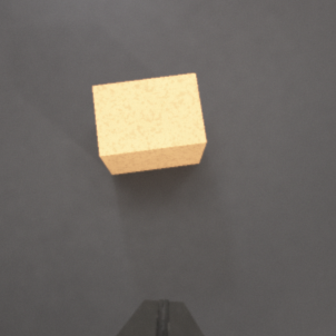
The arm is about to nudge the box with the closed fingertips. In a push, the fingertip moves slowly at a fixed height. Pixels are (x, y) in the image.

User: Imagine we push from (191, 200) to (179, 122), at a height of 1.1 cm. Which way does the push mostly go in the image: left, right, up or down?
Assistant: up

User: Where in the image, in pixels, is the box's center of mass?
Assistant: (150, 128)

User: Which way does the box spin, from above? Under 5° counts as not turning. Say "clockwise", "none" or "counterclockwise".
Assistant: counterclockwise
